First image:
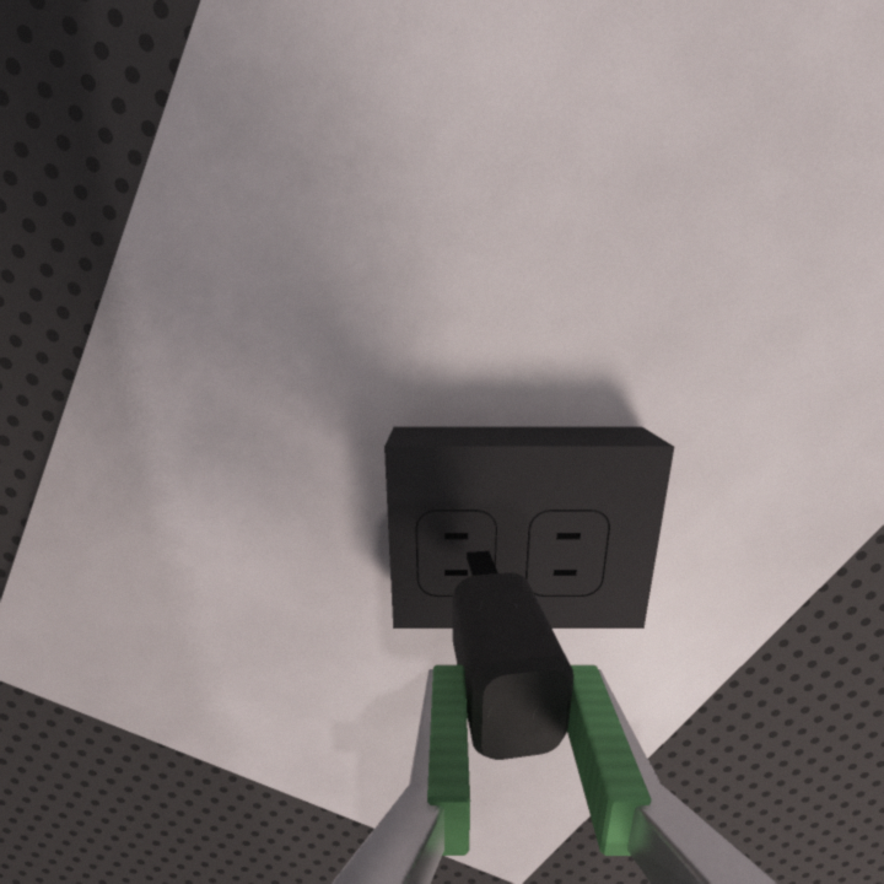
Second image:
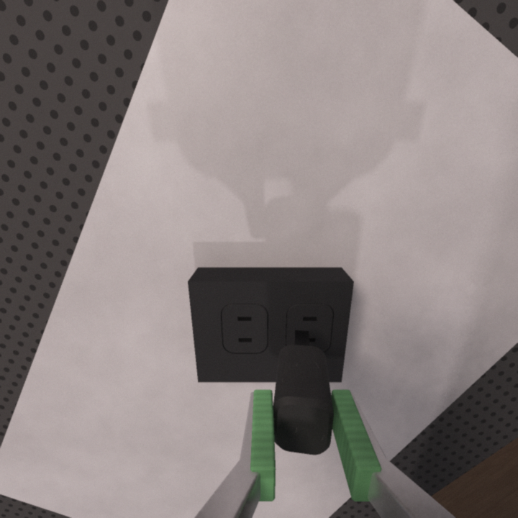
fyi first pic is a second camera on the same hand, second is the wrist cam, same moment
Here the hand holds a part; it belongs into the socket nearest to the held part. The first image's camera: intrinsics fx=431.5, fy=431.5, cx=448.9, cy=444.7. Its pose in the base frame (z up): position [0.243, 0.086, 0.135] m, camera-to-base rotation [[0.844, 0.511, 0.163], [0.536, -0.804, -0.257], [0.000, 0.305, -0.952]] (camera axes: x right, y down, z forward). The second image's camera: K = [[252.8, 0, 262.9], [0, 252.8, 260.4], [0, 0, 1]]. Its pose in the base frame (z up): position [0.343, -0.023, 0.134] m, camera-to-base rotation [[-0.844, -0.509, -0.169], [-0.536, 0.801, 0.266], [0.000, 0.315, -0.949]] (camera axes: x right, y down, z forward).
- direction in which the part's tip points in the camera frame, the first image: [-0.13, -0.30, 0.94]
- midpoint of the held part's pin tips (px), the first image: x=476, y=573
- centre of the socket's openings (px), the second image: x=309, y=329
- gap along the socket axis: 10.2 mm
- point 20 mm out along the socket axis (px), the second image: x=317, y=355
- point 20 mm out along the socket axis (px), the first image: x=457, y=597
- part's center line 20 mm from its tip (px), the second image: x=301, y=373
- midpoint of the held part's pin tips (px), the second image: x=301, y=342
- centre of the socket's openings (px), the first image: x=456, y=554
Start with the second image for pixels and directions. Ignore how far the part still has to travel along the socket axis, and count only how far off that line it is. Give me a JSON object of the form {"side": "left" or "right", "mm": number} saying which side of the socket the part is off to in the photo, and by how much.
{"side": "left", "mm": 5.6}
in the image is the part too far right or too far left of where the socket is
too far left
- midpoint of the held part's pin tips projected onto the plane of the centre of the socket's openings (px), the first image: x=474, y=553
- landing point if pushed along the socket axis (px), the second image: x=298, y=330
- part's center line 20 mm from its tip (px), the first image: x=493, y=622
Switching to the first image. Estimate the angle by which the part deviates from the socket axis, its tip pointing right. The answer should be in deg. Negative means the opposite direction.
-8
